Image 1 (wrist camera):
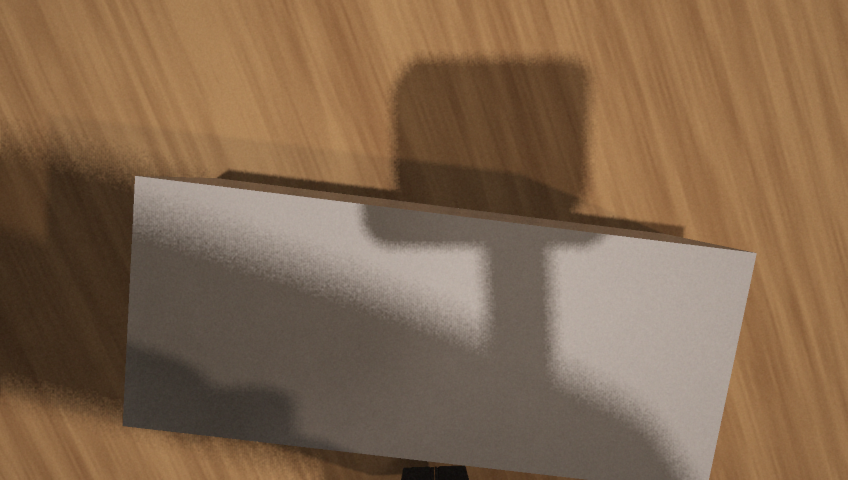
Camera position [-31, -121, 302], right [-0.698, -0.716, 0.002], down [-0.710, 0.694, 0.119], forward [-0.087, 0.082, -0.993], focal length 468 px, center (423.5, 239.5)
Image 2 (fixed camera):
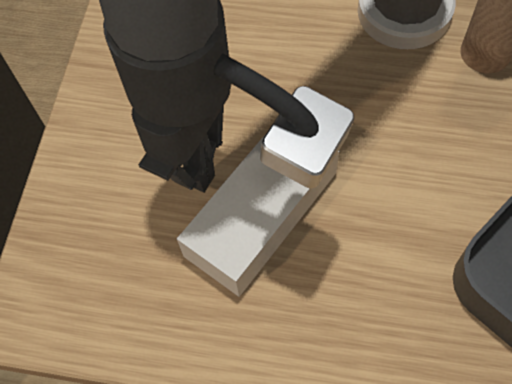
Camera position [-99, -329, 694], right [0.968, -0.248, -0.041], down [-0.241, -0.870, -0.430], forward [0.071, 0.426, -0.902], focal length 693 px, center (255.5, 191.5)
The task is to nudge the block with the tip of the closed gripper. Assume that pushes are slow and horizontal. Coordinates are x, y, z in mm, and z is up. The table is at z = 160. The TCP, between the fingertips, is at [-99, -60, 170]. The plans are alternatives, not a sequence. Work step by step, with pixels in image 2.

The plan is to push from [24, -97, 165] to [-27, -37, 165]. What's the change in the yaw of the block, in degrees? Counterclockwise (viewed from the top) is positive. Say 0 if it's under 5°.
Center of mass: [261, 203]
Path: [354, 186] to [278, 141]
Looking along the push, its line passes 63 mm right of the center of mass.
Pushing on the right turns it counterclockwise.
Answer: 42

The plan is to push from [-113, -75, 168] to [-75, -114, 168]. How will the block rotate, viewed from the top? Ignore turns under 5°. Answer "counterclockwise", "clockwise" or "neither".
Center of mass: [261, 203]
Path: [190, 201] to [245, 232]
Looking along the push, its line passes 24 mm right of the center of mass.
Pushing on the right turns it counterclockwise.
Answer: counterclockwise

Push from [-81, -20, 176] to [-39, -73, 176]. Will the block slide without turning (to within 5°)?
Center of mass: [261, 203]
Path: [212, 133] to [275, 174]
Looking along the push, its line passes 30 mm left of the center of mass.
Pushing on the left turns it clockwise.
Answer: No

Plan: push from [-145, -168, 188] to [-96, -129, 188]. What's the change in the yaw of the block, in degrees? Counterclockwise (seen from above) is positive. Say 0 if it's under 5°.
Center of mass: [261, 203]
Path: [171, 309] to [222, 246]
The line of the push goes through the center of mass.
That leaves almost no lever to turn it.
Answer: 0

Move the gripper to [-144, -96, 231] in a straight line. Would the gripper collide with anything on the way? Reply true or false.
Path of the gripper's tip: [203, 181] to [145, 201]
Height above the table: 10 mm to 71 mm
Nothing is in the way.
Answer: false

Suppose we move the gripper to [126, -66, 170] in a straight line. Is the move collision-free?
Path of the gripper's tip: [203, 181] to [456, 125]
Height above the table: 10 mm to 10 mm
After 28 mm, a finger hits the block at [233, 172].
Answer: No

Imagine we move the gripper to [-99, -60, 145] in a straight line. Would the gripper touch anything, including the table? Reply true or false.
Path of the gripper's tip: [203, 181] to [206, 193]
Height above the table: 10 mm to -15 mm
After 10 mm, a finger hits the table at [210, 190].
Answer: true
